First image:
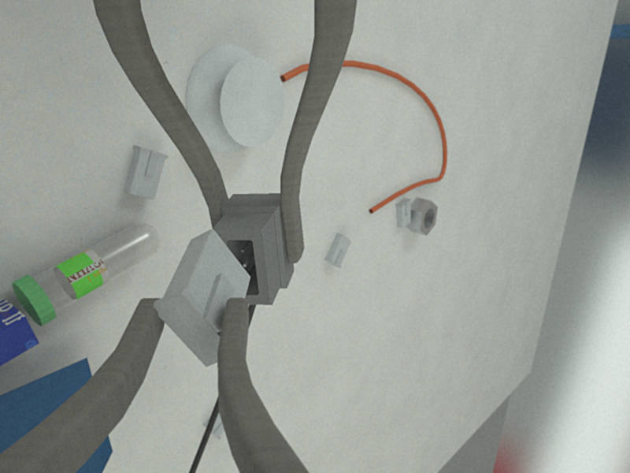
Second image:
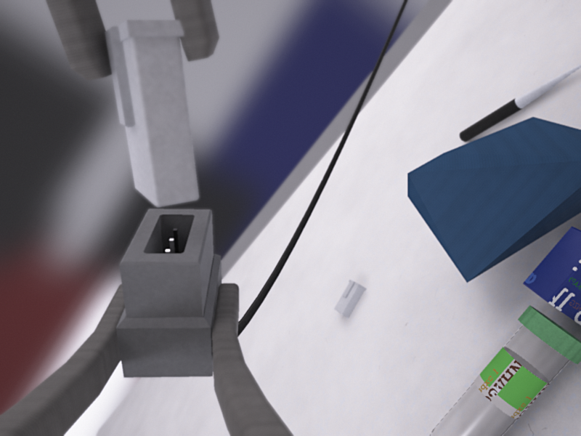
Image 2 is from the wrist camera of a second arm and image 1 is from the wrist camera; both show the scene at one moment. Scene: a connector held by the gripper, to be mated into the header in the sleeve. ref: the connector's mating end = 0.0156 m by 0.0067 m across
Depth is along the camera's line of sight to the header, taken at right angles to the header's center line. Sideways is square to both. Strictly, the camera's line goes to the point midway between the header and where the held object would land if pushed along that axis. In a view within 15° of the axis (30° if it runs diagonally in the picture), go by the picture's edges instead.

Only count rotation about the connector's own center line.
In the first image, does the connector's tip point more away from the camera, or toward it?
Away
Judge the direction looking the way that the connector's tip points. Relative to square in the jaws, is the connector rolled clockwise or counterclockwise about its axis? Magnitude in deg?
32.8° counterclockwise
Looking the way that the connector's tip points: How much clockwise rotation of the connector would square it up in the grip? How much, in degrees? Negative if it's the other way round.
32.8
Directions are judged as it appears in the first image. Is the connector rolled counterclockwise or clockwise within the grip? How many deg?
32.8° counterclockwise
